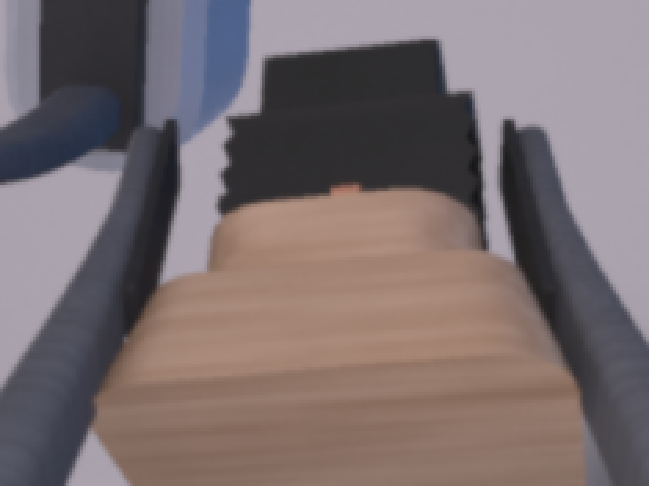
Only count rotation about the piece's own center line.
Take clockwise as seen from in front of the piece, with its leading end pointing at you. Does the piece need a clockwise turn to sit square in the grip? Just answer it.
no
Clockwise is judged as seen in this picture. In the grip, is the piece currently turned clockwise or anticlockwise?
anticlockwise
